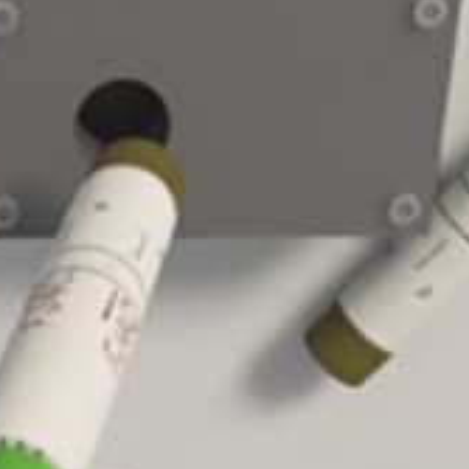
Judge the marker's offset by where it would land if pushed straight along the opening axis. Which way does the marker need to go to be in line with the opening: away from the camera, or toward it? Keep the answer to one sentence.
It needs to go toward the camera.

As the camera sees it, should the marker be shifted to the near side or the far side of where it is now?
the near side

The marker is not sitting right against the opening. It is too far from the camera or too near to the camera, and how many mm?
Too far from the camera, by 5 mm.

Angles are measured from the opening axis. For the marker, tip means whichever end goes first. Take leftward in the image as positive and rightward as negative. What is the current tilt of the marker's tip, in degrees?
-14°

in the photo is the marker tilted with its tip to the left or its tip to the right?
right

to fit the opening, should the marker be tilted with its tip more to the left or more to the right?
left

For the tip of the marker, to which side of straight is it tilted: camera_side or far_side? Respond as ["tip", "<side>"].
["tip", "camera_side"]

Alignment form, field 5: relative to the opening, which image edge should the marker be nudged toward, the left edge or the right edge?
Left edge
